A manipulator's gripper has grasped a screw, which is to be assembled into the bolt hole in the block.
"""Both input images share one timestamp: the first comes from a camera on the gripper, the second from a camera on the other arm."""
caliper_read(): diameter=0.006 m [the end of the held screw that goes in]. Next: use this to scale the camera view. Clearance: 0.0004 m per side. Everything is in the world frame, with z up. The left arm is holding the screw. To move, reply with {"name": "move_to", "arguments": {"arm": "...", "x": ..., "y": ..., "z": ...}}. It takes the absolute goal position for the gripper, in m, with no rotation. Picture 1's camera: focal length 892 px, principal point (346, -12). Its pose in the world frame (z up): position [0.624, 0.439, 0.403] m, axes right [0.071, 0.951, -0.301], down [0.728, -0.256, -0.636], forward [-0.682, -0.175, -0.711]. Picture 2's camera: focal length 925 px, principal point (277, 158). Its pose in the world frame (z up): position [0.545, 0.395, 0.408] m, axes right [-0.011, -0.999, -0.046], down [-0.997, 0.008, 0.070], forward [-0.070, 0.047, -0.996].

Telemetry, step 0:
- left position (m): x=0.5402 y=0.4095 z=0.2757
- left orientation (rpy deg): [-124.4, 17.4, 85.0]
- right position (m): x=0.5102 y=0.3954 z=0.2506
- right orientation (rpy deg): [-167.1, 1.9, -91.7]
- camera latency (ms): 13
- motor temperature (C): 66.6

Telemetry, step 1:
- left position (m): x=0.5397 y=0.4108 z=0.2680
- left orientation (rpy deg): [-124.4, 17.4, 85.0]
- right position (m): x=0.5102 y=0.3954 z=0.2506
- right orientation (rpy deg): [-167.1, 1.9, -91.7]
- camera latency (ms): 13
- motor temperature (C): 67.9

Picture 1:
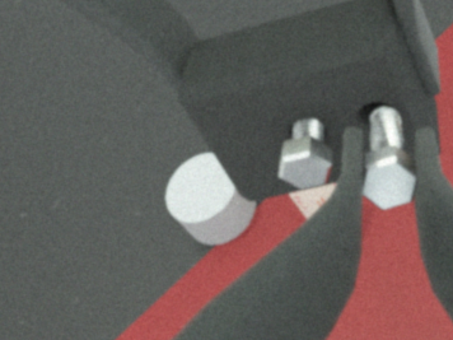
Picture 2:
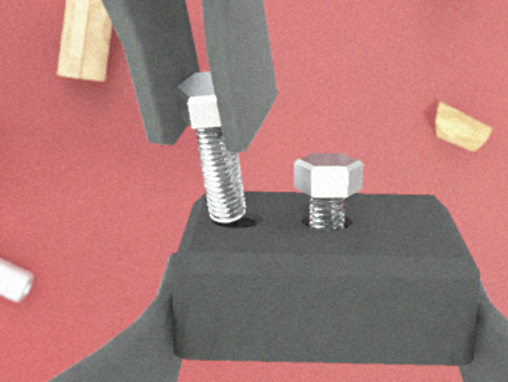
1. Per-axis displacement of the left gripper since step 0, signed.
x=-0.0005 y=0.0013 z=-0.0077
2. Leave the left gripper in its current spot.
{"name": "move_to", "arguments": {"arm": "left", "x": 0.5397, "y": 0.4108, "z": 0.2680}}
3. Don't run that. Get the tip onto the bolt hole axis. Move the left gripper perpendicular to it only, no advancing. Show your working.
Now at x=0.5397 y=0.4108 z=0.2680
Move by x=-0.0001 y=-0.0016 z=0.0004
x: 0.5397 - 0.0001 = 0.5396
y: 0.4108 - 0.0016 = 0.4092
z: 0.2680 + 0.0004 = 0.2684
Final answer: {"name": "move_to", "arguments": {"arm": "left", "x": 0.5396, "y": 0.4092, "z": 0.2684}}
